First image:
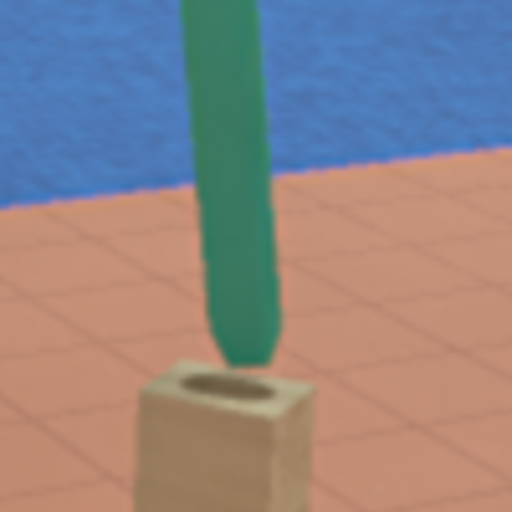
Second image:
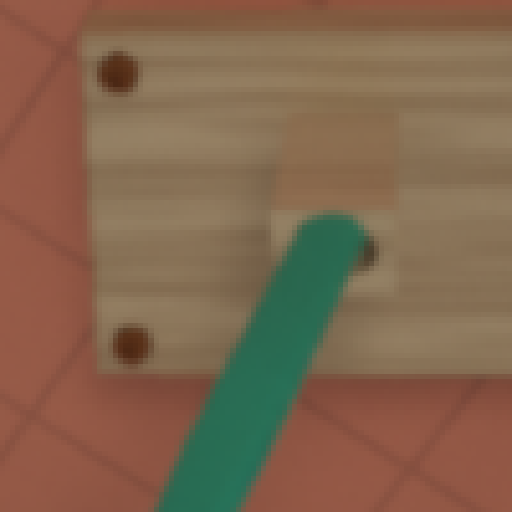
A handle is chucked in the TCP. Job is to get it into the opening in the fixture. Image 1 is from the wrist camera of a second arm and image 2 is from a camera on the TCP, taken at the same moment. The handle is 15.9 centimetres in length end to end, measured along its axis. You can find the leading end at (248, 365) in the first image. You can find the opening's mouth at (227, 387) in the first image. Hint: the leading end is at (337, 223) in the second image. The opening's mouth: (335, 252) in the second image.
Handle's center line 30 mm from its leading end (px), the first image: (225, 80)
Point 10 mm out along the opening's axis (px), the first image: (232, 295)
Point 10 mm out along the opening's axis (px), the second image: (332, 284)
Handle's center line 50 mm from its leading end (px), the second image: (251, 399)
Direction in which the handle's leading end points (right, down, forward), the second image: [0.25, -0.35, 0.90]
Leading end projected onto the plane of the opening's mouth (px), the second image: (337, 219)
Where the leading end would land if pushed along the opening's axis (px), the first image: (247, 376)
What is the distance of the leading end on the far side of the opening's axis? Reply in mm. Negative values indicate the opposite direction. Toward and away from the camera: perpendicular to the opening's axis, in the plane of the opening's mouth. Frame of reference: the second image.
-4
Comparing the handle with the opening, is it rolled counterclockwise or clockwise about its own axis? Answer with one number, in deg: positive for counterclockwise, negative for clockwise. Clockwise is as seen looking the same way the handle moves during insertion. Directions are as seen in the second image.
0.0
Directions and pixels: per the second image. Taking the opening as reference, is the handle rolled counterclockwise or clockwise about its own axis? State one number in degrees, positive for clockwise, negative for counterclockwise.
0.0
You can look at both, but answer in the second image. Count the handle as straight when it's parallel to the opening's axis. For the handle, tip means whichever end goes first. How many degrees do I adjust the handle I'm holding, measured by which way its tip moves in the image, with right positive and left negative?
-8.2°
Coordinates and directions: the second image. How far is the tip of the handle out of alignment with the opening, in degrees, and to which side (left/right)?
8.2 degrees, right
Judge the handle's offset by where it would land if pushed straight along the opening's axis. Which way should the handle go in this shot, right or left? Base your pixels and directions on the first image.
It should go left.
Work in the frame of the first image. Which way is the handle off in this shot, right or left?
It's off to the right.
